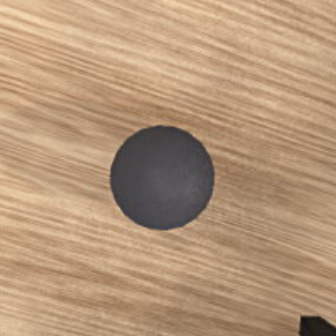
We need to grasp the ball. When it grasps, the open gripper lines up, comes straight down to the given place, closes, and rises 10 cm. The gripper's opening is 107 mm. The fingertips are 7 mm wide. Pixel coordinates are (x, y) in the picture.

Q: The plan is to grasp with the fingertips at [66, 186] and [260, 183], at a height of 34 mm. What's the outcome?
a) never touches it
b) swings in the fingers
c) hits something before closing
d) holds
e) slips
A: d
